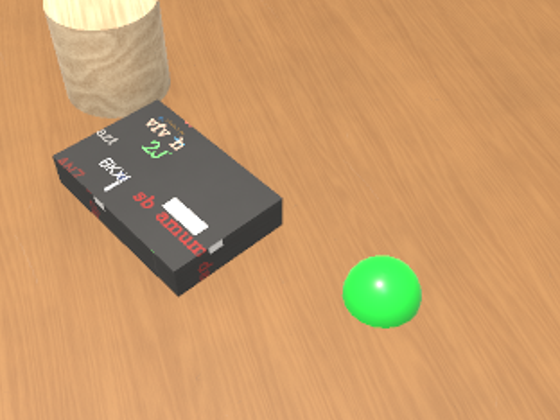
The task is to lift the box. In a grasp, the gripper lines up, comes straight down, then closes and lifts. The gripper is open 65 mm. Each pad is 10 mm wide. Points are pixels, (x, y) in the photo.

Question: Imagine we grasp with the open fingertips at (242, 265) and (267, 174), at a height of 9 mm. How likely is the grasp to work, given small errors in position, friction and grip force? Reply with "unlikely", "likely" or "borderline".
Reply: unlikely
